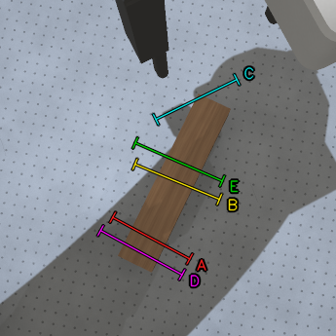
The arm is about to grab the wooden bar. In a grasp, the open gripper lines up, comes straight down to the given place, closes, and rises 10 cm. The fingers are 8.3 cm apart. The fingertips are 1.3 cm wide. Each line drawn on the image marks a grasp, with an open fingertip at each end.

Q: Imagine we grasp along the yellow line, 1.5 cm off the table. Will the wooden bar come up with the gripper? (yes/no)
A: yes
